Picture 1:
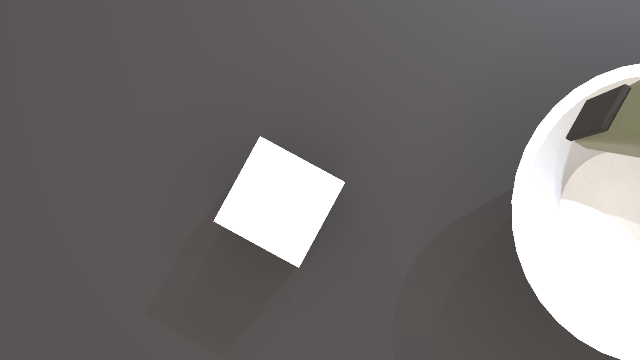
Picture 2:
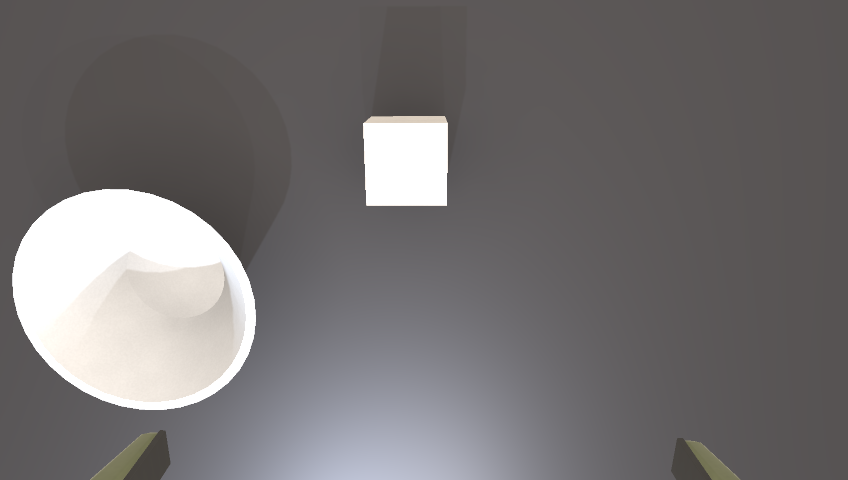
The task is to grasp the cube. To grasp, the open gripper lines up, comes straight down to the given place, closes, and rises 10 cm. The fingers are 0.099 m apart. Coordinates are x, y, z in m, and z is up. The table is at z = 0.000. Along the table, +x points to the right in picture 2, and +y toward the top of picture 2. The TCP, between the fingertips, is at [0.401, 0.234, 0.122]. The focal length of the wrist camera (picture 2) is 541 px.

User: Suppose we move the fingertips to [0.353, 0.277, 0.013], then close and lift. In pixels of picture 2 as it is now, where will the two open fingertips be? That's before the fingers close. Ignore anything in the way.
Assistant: [157, 148] and [428, 152]

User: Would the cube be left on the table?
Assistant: Yes.

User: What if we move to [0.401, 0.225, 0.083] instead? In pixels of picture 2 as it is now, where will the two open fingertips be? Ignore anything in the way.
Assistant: [242, 379] and [608, 384]

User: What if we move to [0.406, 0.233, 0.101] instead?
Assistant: [233, 391] and [656, 397]

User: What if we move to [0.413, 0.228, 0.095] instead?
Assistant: [273, 393] and [673, 399]
